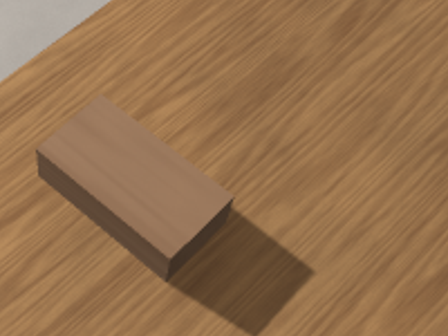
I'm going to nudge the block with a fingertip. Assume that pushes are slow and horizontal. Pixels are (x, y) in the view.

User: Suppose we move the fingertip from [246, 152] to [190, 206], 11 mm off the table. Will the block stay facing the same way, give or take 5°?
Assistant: No
